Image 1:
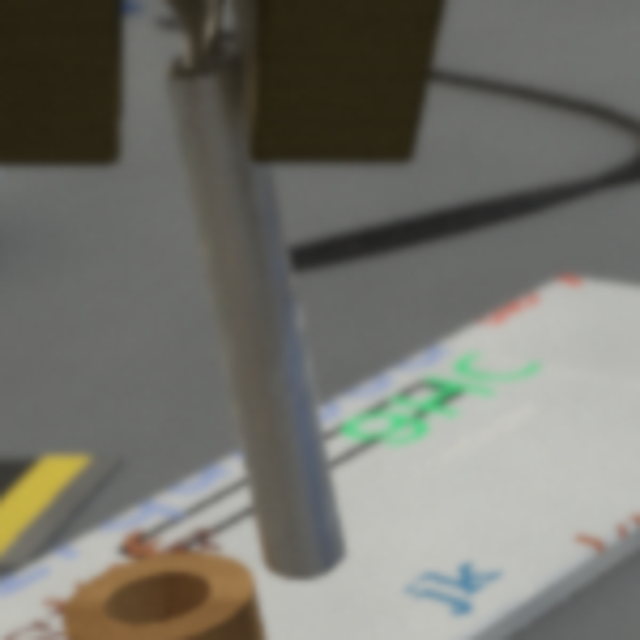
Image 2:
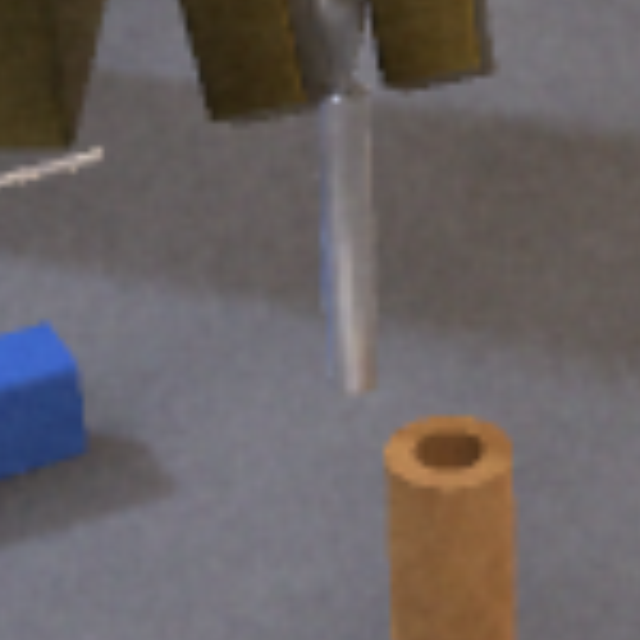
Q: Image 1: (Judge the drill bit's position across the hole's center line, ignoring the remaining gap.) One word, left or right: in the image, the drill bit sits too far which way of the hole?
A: right
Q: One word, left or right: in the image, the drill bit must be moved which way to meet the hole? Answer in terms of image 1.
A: left
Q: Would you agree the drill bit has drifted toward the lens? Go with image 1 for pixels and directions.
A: Yes
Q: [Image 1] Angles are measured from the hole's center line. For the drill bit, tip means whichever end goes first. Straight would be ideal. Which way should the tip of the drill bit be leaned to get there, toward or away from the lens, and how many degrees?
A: Toward the lens, 2°
